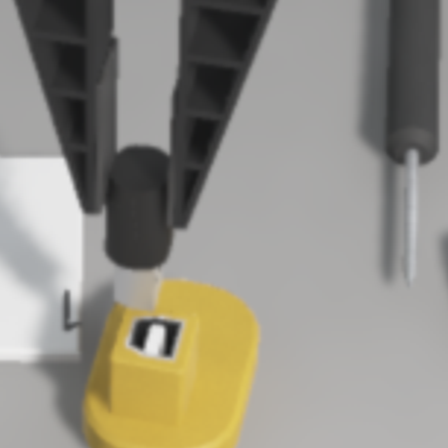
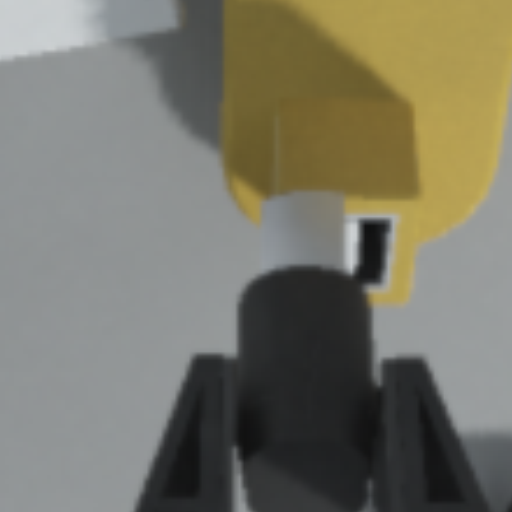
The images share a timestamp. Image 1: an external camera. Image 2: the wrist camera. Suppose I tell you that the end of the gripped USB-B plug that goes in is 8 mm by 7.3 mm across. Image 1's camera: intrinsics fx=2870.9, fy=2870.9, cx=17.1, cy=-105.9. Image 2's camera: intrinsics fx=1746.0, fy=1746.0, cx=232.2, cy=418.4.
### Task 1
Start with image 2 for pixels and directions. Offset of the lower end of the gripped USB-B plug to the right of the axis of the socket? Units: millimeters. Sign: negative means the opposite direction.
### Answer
-3.9

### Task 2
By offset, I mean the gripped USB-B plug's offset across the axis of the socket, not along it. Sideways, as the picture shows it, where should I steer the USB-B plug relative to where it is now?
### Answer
Further right

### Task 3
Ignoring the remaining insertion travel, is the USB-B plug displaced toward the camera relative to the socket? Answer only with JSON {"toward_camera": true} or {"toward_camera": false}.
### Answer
{"toward_camera": true}
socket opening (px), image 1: x=154, y=336
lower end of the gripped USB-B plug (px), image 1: x=137, y=293
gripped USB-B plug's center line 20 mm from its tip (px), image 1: x=139, y=212
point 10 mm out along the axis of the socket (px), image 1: x=156, y=296
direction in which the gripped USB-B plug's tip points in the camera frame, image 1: [0.01, 0.78, 0.63]
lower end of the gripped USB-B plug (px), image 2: x=301, y=223
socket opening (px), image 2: x=345, y=252
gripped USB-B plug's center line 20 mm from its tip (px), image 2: x=305, y=385
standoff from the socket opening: 3.3 mm
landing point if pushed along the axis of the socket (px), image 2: x=301, y=199
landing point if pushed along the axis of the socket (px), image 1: x=137, y=306
